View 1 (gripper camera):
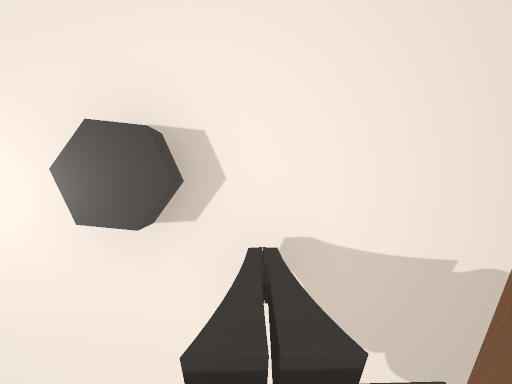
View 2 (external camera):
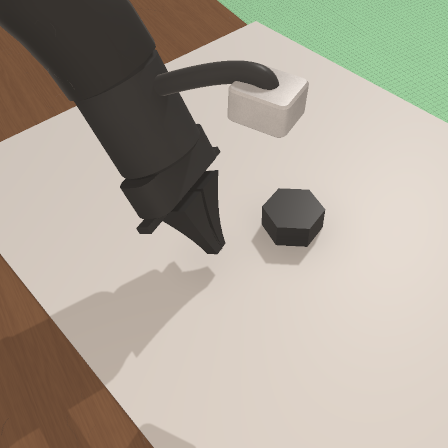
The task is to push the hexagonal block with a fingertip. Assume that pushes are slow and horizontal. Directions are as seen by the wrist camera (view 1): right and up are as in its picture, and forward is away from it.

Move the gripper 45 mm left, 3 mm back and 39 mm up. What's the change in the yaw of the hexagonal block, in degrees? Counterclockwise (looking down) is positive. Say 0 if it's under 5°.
16
